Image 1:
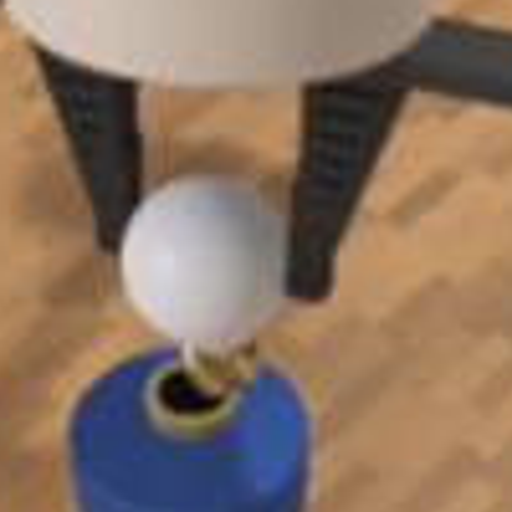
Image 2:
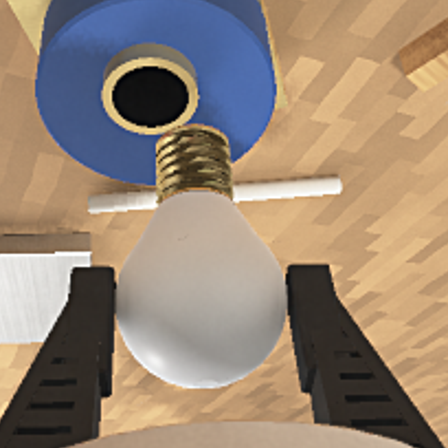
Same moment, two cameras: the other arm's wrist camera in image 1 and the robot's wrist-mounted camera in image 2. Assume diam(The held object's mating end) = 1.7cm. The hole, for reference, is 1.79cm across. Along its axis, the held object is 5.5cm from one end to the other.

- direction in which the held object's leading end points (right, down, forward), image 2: [-0.05, -0.91, 0.42]

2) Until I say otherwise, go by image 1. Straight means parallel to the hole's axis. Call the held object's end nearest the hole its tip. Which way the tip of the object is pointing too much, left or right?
It points too much to the right.

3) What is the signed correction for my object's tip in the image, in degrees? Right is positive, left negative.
-4°
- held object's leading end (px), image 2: (192, 144)
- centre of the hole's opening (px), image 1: (192, 391)
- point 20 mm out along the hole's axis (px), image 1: (189, 328)
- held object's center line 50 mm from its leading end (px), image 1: (201, 222)
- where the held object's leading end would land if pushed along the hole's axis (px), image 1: (224, 407)

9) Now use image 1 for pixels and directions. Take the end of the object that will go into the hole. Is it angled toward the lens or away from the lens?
Away from the lens

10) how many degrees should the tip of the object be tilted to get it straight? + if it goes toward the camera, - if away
+11°
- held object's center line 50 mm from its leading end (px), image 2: (204, 359)

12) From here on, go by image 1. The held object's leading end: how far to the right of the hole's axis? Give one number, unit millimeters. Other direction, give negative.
7.5

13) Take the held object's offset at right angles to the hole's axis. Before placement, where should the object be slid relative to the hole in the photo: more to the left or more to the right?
It should be slid more to the left.
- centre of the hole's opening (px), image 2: (150, 98)
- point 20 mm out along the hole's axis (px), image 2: (151, 159)
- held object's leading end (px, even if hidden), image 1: (223, 365)

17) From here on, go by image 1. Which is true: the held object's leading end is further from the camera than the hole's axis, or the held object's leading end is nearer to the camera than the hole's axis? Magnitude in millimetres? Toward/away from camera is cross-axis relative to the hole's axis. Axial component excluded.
nearer, 5.7 mm

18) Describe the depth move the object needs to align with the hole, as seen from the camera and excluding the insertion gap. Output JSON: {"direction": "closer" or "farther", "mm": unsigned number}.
{"direction": "farther", "mm": 5.7}
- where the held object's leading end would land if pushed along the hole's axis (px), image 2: (189, 104)
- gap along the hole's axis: 13.4 mm
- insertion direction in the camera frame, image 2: [-0.05, -0.80, 0.60]

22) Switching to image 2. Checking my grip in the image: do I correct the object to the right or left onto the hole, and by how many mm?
Left, 9.1 mm

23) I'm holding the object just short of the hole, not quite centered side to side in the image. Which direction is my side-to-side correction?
Leftward.
